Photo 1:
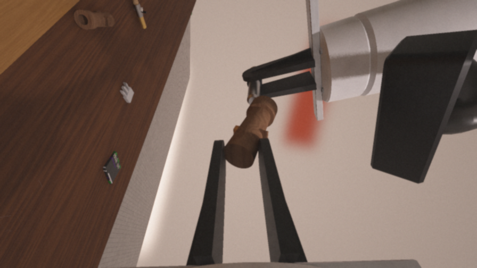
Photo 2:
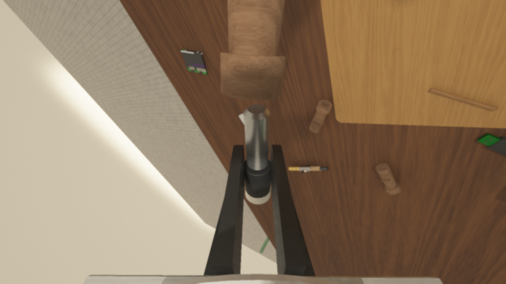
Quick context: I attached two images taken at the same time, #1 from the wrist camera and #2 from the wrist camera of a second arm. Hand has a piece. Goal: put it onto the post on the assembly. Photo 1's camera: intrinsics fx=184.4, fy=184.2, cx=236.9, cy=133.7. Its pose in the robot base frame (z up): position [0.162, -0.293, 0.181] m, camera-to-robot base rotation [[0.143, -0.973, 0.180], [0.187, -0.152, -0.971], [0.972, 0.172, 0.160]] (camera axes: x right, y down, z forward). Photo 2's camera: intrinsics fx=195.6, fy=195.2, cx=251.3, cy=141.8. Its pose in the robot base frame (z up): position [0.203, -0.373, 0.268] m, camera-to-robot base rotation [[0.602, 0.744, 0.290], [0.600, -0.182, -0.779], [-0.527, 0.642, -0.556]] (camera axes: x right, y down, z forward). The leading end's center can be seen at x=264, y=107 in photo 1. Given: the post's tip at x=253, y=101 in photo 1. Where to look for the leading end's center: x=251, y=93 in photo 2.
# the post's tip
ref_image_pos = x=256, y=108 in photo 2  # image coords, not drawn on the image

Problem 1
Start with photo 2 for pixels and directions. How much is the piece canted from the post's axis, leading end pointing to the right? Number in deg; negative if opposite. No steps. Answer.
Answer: -5
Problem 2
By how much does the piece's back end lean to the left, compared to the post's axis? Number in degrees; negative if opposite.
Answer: -5
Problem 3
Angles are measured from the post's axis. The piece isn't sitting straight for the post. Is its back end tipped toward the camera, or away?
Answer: Away
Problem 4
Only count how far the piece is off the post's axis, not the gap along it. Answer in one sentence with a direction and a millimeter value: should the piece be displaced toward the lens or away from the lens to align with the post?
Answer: It should be displaced 8.4 mm away from the lens.
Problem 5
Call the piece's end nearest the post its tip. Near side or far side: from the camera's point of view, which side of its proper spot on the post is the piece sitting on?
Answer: Near side
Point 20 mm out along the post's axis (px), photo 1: x=252, y=114
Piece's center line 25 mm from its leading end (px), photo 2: x=256, y=5
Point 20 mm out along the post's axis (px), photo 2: x=255, y=58
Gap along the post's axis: 11.2 mm
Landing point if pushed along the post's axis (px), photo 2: x=252, y=120
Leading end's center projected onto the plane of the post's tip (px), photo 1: x=264, y=100
